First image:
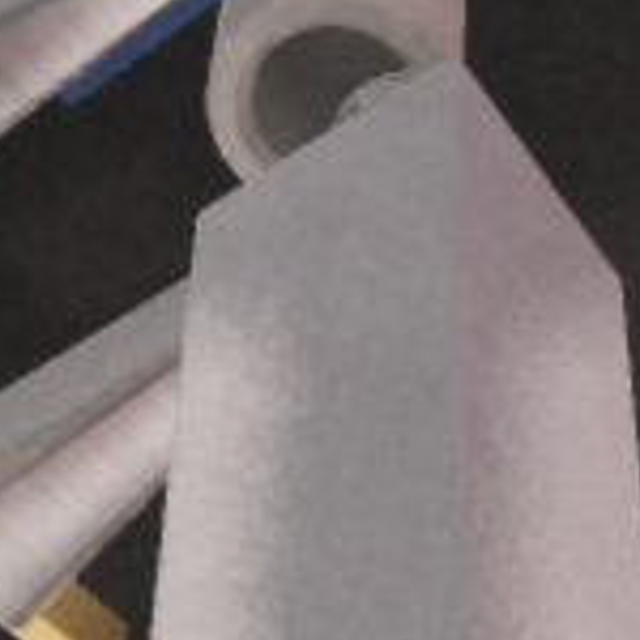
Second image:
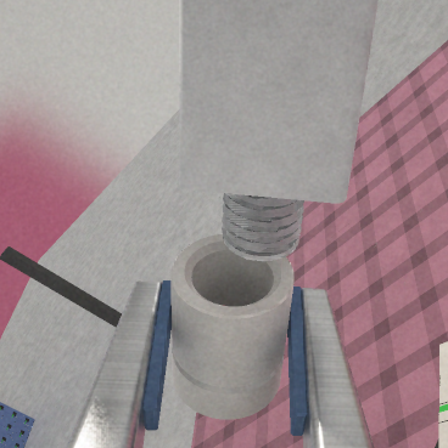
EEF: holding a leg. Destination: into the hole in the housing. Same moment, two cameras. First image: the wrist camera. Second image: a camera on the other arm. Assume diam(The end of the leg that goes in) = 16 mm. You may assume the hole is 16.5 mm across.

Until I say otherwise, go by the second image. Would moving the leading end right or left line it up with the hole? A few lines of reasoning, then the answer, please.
Leading end at [260, 238], hole at [233, 271]
Gap along the axis ≈ 4.3 mm
Pushed straight in, it lands at [259, 254]
Its miss has a component of 24.7 px right
Scale that way ≈ 4.95 px/mm
Offset = 24.7 / 4.95 = 5.0 mm
=> Left
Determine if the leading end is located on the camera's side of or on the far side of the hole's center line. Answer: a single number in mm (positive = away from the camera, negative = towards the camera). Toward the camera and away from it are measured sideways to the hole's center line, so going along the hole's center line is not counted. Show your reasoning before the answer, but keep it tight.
The second image: leading end at [260, 238], hole at [233, 271]
The first image: leading end at [412, 143], hole at [334, 112]
Let g be the gap along the axis, d the offset away from the second image's camera, and s the offset to the right in the second image
s ≈ 5.0 mm
In the second image it looks 7.0 mm out along the axis: 0.73 g + 0.68 d - 0.02 s = 7.0
In the first image it looks 1.9 mm out along the axis: 0.52 g - 0.59 d + 0.62 s = 1.9
Solving: g = 4.3 mm, d = 5.8 mm
=> 5.8
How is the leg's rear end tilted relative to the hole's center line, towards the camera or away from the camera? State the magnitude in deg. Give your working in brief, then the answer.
Leading end at [260, 238]
30 mm back along its center line: [271, 103]
If it were straight, that would be at [272, 106]
The difference has a component of 3.2 px away from the camera
At about 2.72 px/mm, that's 3.2 / 2.72 = 1.2 mm
Its rear end leans asin(1.2 / 30) = 2° that way, so its leading end points towards the camera
=> 2° away
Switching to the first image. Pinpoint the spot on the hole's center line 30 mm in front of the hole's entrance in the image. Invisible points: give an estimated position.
[316, 296]
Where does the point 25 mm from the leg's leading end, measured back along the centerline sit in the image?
[411, 291]
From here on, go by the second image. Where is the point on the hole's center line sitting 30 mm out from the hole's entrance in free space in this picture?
[240, 142]
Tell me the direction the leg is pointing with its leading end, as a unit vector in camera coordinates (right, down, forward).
[-0.07, 0.82, 0.57]
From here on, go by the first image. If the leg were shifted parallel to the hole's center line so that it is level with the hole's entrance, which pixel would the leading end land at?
[413, 119]
